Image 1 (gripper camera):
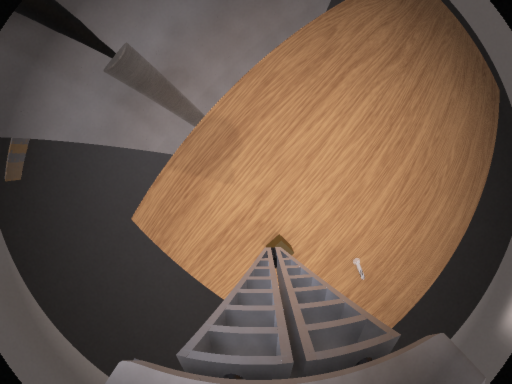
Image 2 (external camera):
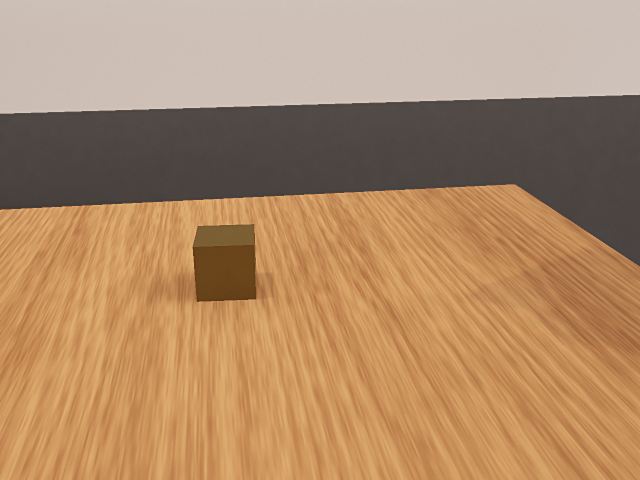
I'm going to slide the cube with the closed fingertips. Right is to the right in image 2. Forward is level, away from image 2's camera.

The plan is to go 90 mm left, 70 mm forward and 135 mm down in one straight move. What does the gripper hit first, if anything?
Nothing
